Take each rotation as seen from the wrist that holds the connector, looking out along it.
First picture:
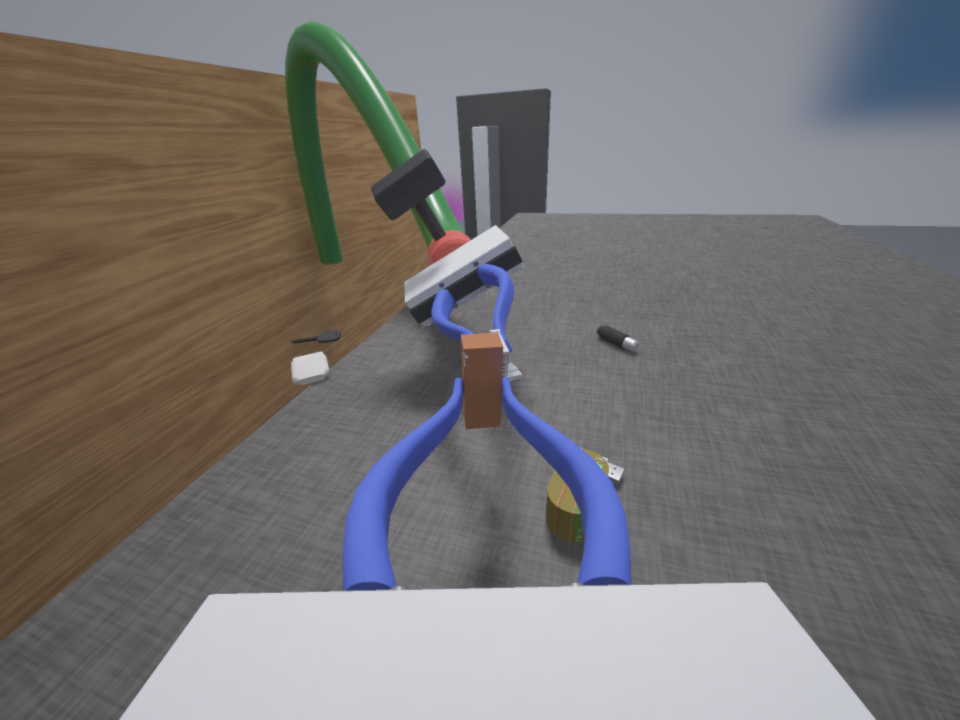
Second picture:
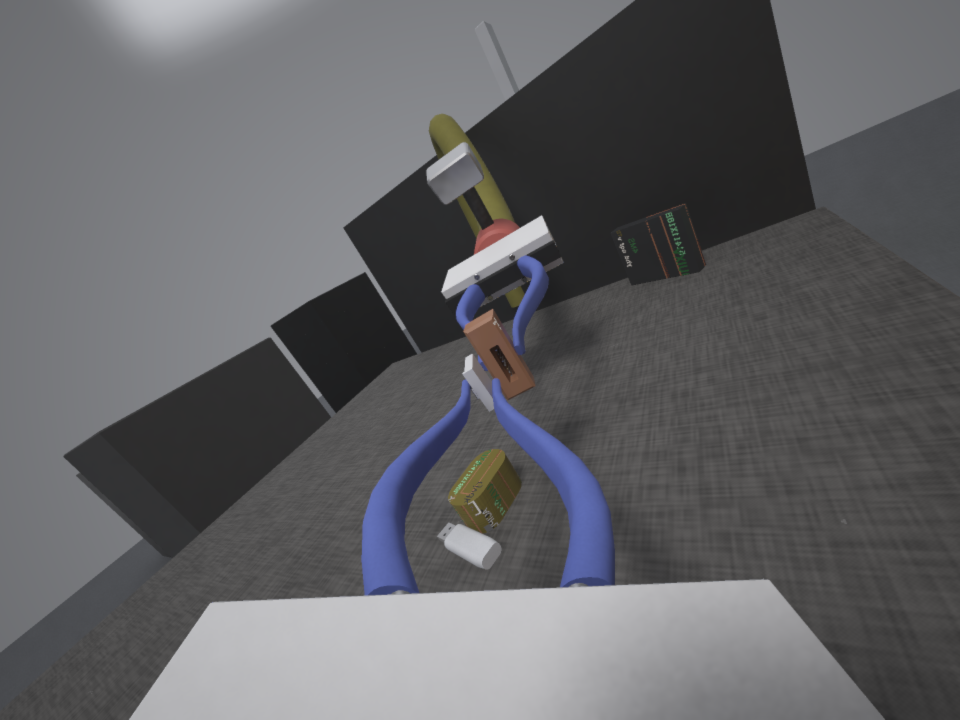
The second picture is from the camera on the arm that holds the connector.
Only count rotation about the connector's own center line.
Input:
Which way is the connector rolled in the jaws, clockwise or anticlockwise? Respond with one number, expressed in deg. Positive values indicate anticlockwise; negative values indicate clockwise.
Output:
+30.5

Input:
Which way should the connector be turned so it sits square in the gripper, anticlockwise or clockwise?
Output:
clockwise
